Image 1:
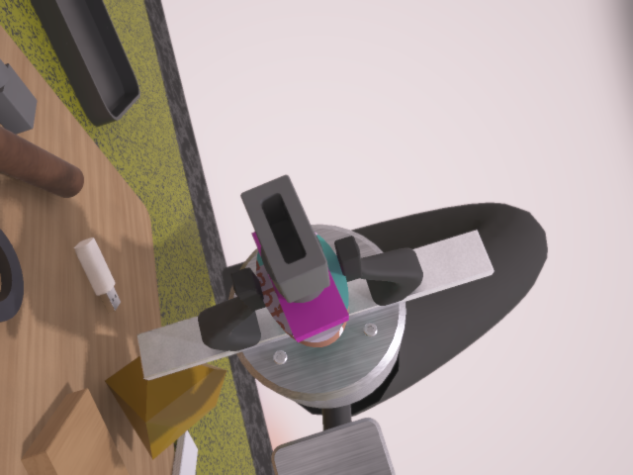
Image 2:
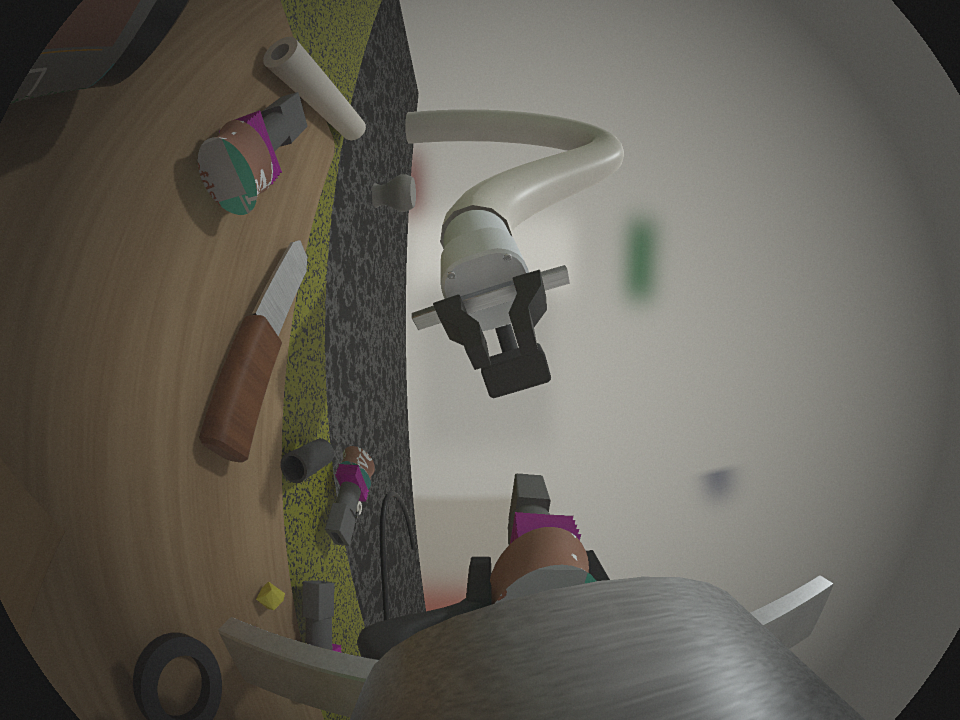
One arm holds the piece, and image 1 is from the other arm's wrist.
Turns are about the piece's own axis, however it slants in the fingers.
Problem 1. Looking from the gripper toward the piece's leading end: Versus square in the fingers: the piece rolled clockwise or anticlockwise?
Clockwise

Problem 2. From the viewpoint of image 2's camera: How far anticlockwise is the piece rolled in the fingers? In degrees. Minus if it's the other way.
-7
